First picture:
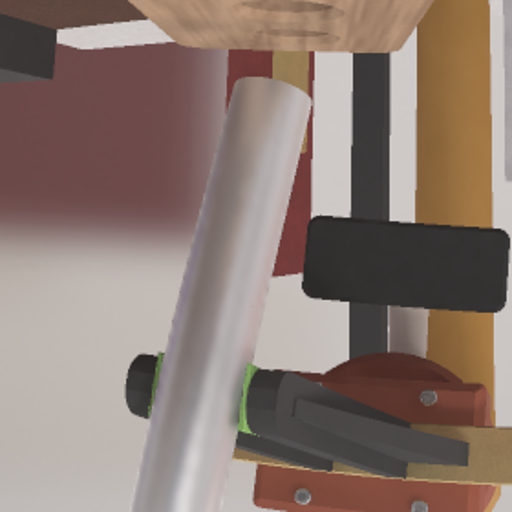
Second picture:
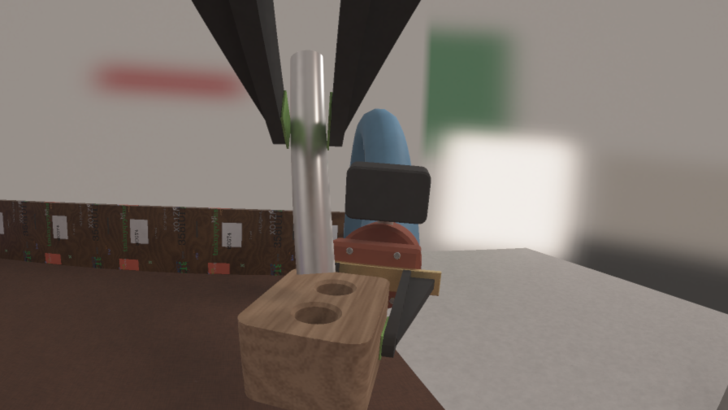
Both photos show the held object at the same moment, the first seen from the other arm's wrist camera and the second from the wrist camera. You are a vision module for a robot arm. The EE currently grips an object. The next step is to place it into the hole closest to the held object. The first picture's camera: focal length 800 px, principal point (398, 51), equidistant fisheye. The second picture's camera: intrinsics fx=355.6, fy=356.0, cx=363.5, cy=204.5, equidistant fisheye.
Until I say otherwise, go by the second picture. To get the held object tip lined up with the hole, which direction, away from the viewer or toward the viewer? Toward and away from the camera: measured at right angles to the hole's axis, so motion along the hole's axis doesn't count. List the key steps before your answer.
The second picture: leading end at (316, 273), hole at (316, 312)
The first picture: leading end at (273, 94), hole at (292, 37)
Let g be the gap along the axis, d the offset away from the second picture's camera, and s the offset to the right in the second picture
s ≈ -0.3 mm
In the second picture it looks 13.2 mm out along the axis: 0.9 g + 0.44 d = 13.2
In the first picture it looks 9.5 mm out along the axis: 0.99 g - 0.15 d - 0.05 s = 9.5
Solving: g = 10.8 mm, d = 7.9 mm
=> Toward
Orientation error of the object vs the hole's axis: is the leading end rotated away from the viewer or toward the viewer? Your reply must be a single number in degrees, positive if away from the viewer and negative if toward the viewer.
-20
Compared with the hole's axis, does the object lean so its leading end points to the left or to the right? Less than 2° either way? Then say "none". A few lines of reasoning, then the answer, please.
Leading end at (316, 273)
50 mm back along its center line: (308, 134)
If it were straight, that would be at (321, 123)
The difference has a component of 13.8 px to the left
At about 2.9 px/mm, that's 13.8 / 2.9 = 4.8 mm
Its tail end leans asin(4.8 / 50) = 6° that way, so its leading end points to the right
=> Right
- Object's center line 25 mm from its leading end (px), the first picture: (236, 238)
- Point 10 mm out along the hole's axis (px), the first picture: (290, 94)
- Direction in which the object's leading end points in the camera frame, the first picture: [0.17, -0.88, 0.44]
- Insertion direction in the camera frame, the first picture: [0.01, -0.99, 0.14]
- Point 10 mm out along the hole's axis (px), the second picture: (316, 284)
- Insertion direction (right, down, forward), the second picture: [-0.06, 0.99, 0.15]
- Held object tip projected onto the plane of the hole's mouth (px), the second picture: (315, 302)
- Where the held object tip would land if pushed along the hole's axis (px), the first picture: (275, 30)
